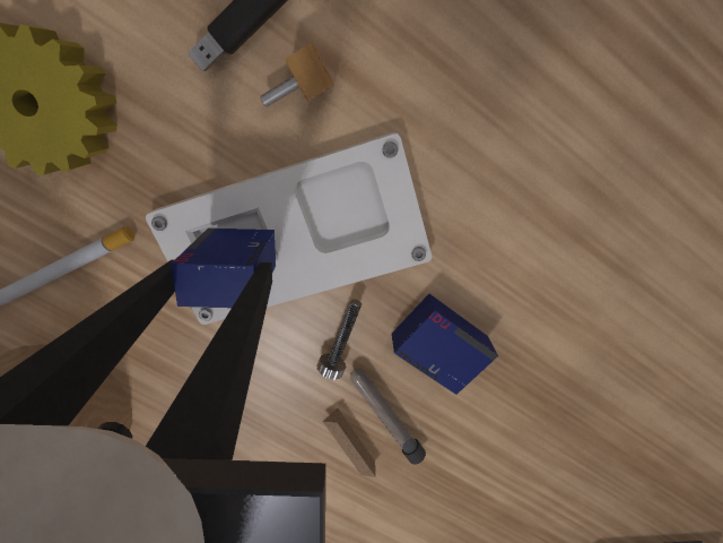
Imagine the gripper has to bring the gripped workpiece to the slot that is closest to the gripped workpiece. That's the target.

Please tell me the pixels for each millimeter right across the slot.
2.2
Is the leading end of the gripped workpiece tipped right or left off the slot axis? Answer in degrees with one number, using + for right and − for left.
0
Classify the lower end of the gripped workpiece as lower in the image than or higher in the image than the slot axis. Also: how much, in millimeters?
1.0 mm lower
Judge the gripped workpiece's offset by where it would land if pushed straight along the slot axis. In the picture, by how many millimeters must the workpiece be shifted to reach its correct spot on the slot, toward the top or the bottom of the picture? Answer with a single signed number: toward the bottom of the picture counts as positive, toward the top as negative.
-1.0 mm
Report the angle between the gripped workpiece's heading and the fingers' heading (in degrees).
0
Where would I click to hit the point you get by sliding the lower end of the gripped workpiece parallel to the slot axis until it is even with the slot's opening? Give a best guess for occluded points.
(243, 245)
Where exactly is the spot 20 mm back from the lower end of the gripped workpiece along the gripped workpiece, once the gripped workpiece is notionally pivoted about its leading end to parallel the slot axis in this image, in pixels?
(230, 264)
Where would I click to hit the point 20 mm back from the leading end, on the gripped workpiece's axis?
(230, 264)
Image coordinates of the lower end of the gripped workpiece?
(242, 247)
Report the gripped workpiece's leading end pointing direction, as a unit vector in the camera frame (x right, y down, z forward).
[0.01, -0.38, 0.92]
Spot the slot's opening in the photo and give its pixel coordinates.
(232, 243)
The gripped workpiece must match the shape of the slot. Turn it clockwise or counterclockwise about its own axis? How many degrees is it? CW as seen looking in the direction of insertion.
19 degrees counterclockwise
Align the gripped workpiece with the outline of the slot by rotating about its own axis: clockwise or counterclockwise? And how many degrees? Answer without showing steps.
19 degrees counterclockwise
